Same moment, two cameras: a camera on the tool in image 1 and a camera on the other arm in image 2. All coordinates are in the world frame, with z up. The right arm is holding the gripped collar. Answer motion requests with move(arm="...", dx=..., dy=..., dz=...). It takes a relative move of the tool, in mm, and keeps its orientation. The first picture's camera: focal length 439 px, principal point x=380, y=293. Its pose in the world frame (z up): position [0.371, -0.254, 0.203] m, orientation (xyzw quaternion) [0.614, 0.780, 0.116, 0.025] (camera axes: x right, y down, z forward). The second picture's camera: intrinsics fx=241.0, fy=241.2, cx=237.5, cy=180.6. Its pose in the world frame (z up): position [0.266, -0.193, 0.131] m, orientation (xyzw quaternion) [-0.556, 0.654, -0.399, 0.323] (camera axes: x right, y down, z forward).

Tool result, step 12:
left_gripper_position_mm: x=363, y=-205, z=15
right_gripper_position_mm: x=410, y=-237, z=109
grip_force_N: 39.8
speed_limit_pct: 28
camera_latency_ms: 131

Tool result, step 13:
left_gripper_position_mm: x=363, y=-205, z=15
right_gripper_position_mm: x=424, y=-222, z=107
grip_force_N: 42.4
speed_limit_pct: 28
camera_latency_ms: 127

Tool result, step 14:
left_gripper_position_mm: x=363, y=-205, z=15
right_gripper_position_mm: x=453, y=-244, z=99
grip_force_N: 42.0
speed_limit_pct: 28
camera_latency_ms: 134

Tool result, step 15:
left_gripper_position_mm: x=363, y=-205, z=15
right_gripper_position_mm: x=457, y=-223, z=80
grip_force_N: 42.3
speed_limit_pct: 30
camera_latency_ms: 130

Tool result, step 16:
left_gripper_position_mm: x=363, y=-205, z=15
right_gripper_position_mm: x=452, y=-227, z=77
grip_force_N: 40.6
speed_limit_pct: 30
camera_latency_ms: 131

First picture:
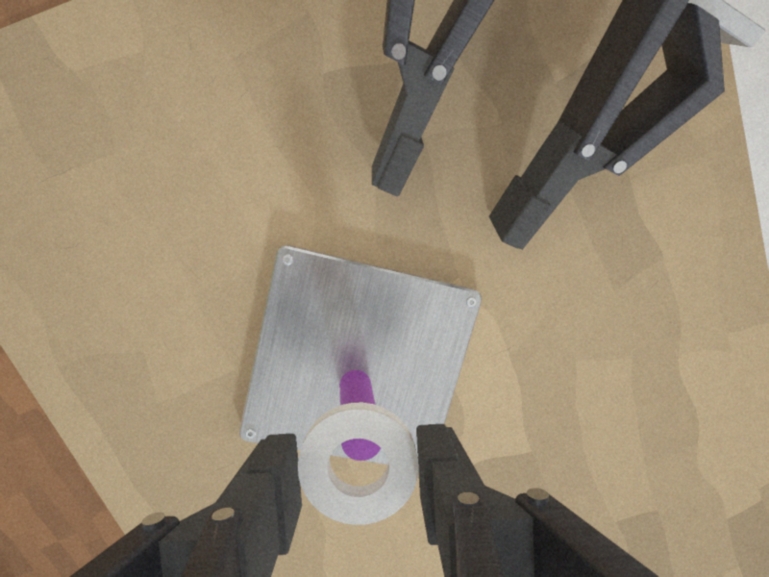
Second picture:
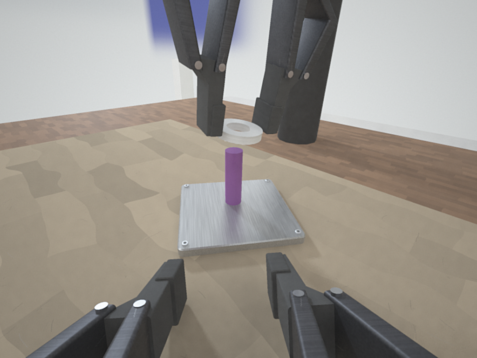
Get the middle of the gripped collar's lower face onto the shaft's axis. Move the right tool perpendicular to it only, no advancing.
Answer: move(arm="right", dx=2, dy=2, dz=0)
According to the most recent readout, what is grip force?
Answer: 40.6 N
